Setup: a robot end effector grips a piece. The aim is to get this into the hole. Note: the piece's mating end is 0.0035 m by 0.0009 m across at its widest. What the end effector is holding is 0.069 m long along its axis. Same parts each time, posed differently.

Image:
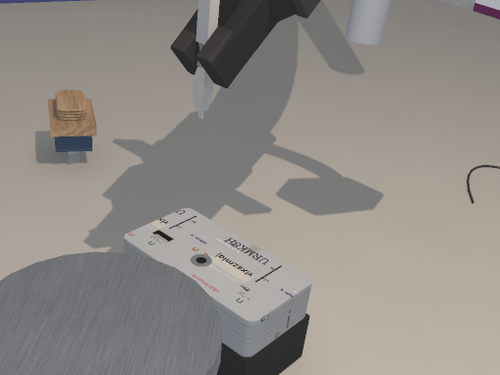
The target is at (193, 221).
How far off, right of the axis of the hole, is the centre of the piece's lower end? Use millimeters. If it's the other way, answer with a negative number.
0.0
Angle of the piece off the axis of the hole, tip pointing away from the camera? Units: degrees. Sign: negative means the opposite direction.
0
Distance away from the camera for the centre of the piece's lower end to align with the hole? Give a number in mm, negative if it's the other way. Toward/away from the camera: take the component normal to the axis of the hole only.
0.0
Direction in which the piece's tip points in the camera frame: [-0.10, 0.84, 0.53]
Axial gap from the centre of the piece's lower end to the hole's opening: 65.7 mm

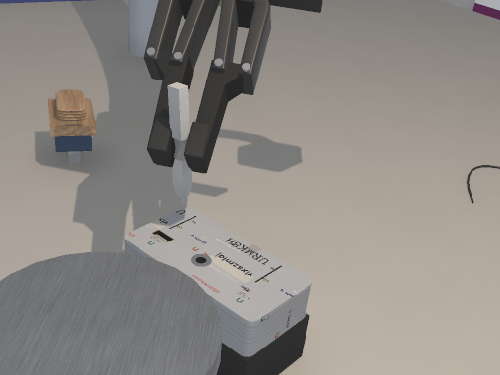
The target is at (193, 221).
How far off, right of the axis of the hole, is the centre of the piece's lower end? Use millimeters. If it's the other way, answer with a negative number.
-6.7
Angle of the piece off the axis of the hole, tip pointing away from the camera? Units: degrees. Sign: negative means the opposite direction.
0
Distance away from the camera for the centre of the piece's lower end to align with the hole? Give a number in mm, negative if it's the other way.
6.7
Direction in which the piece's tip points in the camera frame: [-0.01, 0.84, 0.54]
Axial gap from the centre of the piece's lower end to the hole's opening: 16.3 mm

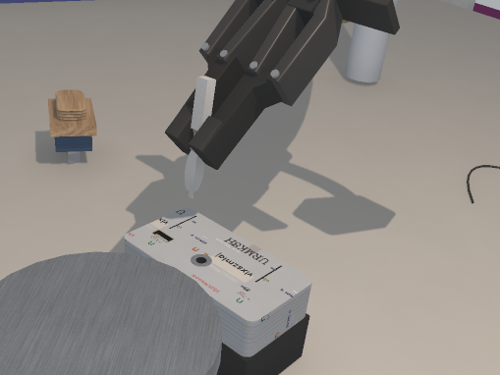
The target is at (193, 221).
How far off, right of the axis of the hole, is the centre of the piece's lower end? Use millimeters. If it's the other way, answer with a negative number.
-2.6
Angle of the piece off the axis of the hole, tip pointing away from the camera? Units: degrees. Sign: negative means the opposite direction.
-8
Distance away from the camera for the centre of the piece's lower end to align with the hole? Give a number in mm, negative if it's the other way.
0.4
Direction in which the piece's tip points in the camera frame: [-0.16, 0.91, 0.39]
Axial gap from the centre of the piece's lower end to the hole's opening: 16.5 mm

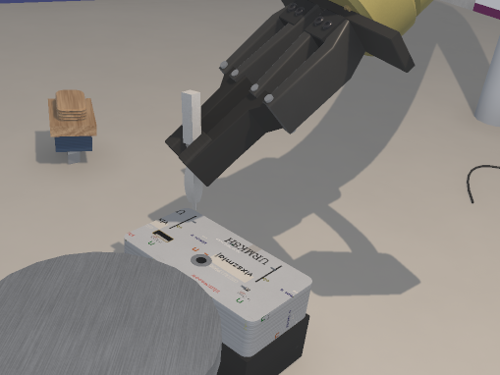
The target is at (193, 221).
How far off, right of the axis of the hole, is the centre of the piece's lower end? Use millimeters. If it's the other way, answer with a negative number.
0.0
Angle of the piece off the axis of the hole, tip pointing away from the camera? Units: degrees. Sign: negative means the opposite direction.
-6
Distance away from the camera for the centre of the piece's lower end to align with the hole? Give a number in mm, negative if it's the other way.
0.0
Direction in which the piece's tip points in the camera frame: [-0.01, 0.89, 0.45]
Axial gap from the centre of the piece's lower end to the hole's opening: 8.7 mm

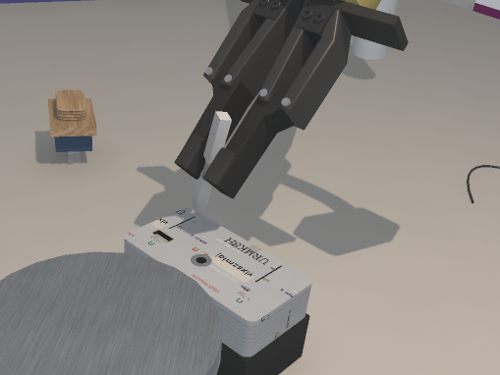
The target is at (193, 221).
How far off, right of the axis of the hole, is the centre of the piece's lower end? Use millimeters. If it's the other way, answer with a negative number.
0.7
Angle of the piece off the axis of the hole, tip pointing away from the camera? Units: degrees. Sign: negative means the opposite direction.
8
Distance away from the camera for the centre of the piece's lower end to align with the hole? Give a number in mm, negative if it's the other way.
-0.7
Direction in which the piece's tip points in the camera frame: [-0.26, 0.74, 0.62]
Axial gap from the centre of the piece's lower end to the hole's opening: 4.2 mm

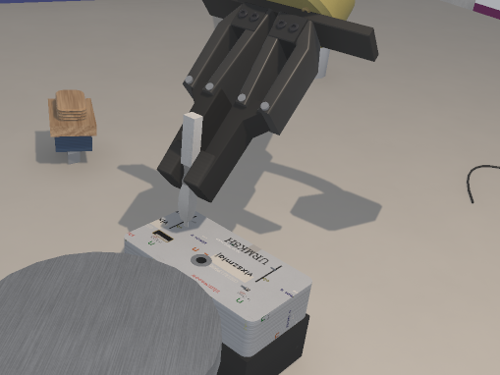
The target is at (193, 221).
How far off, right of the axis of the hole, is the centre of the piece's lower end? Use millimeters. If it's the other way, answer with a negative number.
-4.3
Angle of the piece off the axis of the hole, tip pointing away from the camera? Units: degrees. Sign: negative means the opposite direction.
0
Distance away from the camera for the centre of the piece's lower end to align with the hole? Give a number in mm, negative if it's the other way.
5.8
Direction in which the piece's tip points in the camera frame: [-0.10, 0.85, 0.52]
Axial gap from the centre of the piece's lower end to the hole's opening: 0.2 mm

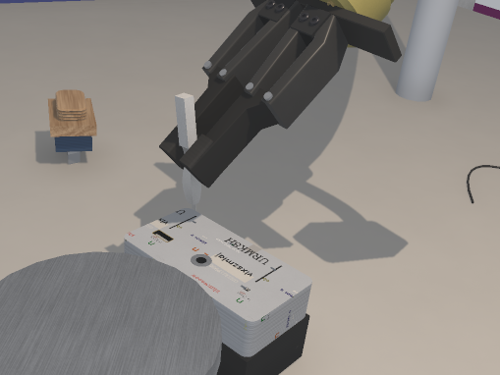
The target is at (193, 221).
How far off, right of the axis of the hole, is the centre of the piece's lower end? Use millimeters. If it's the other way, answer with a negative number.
-0.2
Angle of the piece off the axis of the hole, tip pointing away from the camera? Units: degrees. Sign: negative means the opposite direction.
-2
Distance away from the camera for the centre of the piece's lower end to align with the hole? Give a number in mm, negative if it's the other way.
-1.1
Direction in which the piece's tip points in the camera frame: [0.04, 0.87, 0.50]
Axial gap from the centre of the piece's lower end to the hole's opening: 7.6 mm
